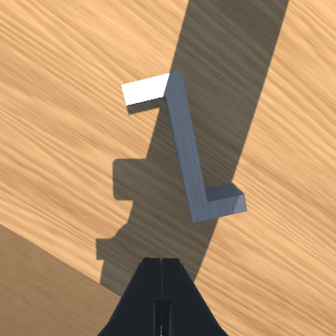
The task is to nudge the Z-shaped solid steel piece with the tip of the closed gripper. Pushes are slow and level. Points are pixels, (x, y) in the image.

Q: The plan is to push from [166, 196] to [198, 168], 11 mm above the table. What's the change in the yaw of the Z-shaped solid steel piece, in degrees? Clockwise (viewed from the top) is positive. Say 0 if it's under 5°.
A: -24
